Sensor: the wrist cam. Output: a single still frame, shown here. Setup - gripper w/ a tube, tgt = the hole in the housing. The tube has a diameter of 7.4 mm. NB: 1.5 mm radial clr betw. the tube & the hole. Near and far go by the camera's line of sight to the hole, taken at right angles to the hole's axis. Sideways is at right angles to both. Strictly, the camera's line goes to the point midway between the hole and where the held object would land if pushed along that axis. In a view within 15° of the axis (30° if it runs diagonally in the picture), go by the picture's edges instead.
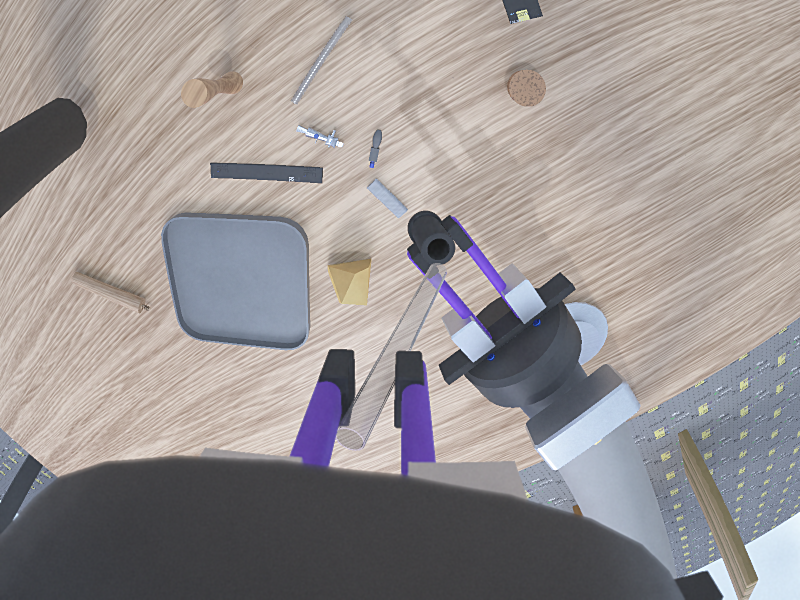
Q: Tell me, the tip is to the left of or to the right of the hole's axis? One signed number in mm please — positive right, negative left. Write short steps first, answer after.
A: Tip at (437, 271), hole at (438, 249)
Gap along the axis ≈ 26.2 mm
Pushed straight in, it lands at (426, 250)
Its miss has a component of 10.9 px left
Scale that way ≈ 2.19 px/mm
Offset = 10.9 / 2.19 = 5.0 mm
So: -5.0
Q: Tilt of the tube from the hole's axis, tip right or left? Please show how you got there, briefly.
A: Tip at (437, 271)
50 mm back along its center line: (403, 338)
If it were straight, that would be at (470, 332)
The difference has a component of 61.3 px left
At about 3.33 px/mm, that's 61.3 / 3.33 = 18.4 mm
Its rear end leans asin(18.4 / 50) = 22° that way, so its tip points right
So: Right
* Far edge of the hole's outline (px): (443, 258)
